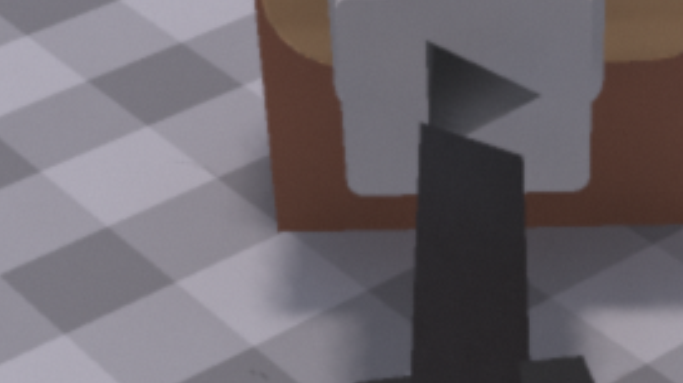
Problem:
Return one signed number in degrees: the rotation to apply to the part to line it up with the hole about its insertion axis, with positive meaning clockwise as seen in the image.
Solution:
7

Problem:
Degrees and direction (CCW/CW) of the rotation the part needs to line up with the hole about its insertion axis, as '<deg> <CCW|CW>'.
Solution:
7 CW

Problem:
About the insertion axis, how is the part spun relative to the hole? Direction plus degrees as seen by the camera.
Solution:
CCW 7°

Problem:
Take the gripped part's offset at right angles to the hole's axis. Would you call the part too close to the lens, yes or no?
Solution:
No

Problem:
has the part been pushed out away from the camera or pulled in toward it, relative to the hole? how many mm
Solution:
pushed out away from the camera, 1.8 mm
